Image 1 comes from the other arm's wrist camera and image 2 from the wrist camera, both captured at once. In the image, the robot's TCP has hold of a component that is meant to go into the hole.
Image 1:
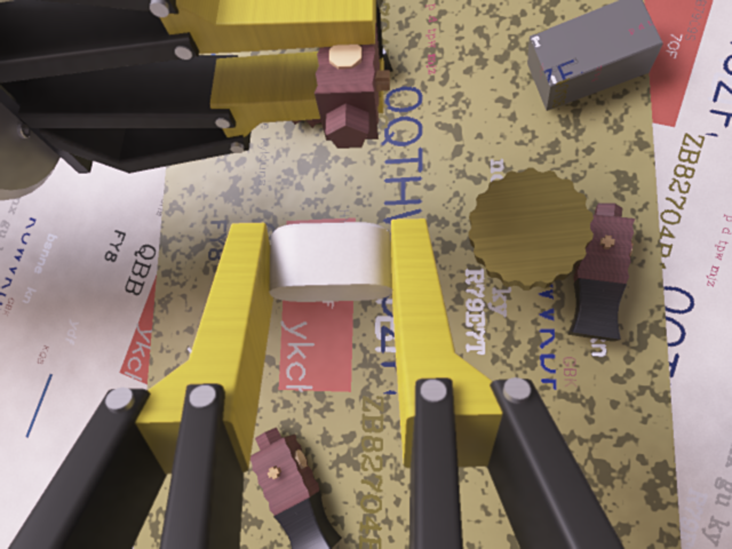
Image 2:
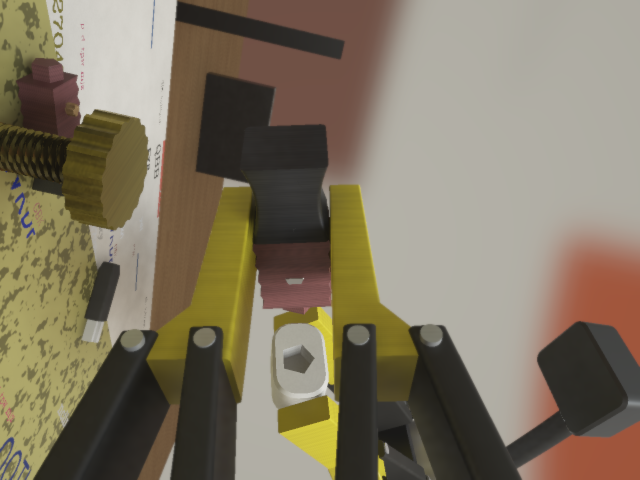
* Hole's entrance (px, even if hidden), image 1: (328, 235)
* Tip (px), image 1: (347, 138)
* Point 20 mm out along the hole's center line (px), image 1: (327, 166)
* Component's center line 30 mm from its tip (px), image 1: (350, 55)
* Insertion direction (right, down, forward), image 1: [0.02, 0.97, -0.24]
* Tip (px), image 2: (298, 300)
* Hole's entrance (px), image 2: (297, 358)
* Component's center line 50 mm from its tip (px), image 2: (288, 185)
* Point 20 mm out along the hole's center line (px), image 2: (302, 329)
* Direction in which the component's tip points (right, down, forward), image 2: [0.02, 0.70, 0.71]
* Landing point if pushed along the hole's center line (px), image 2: (292, 345)
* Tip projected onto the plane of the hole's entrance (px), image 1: (349, 237)
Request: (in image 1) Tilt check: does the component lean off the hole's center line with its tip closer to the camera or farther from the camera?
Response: Closer
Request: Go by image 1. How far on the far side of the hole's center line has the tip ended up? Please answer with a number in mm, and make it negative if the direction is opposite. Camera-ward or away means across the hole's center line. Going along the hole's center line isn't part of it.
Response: +1.4
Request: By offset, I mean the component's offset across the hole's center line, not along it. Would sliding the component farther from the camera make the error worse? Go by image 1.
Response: Yes
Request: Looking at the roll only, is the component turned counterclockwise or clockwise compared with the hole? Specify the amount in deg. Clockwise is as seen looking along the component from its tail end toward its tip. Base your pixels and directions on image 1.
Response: Clockwise, 4 degrees
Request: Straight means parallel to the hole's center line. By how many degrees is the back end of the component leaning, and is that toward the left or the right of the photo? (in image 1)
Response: 3°, toward the right.
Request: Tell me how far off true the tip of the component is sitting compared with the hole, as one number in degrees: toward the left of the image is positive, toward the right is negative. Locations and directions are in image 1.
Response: 3°
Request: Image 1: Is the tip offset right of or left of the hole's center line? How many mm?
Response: Right, 5.6 mm
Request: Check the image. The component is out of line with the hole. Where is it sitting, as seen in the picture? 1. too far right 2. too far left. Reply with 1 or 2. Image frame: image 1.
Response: 1
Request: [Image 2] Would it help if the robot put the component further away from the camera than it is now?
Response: No
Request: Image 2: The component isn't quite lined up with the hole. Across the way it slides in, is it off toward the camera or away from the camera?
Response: away
